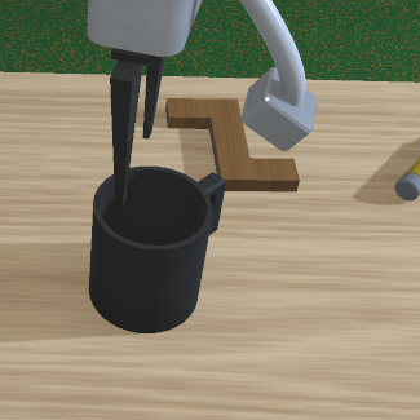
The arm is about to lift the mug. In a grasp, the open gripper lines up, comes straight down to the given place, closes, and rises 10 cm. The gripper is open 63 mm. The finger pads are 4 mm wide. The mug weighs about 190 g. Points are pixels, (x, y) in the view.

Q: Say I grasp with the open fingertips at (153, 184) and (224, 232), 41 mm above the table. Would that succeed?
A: Yes
